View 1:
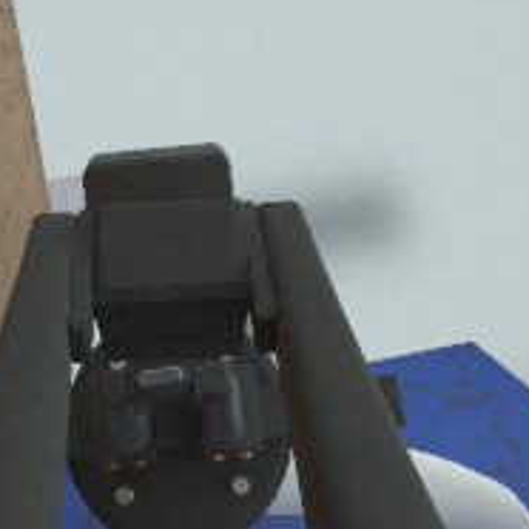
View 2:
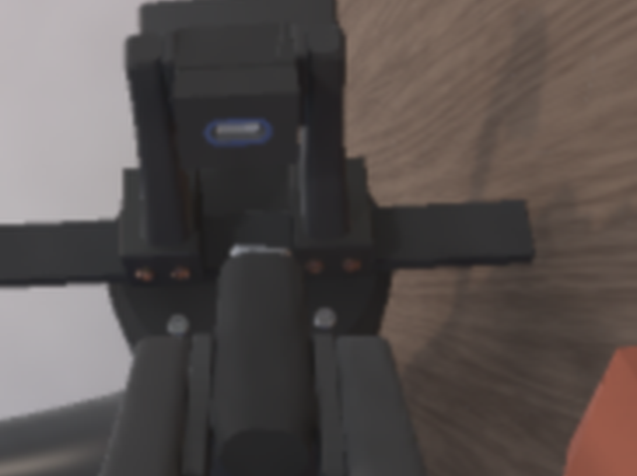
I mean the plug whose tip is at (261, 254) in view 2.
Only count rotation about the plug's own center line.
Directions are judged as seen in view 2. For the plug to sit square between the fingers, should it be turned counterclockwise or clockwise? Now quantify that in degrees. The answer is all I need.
Counterclockwise, 4°
